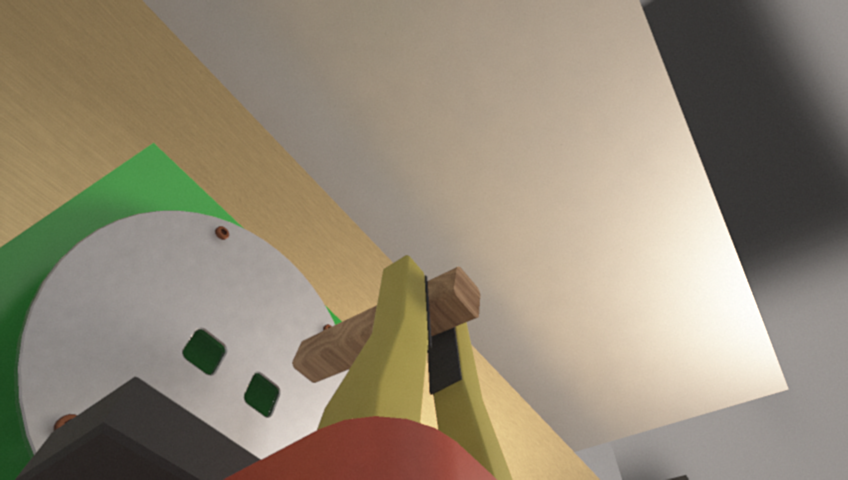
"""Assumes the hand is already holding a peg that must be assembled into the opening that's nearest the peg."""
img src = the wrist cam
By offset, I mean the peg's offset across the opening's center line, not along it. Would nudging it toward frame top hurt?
Yes
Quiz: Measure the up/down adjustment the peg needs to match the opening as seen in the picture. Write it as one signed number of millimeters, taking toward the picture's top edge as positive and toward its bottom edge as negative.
-3.3 mm
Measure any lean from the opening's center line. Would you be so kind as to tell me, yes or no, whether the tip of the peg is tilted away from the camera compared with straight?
Yes
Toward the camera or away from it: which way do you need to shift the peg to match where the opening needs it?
Toward
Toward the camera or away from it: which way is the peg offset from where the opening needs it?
Away
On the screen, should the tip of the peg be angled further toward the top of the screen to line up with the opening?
No
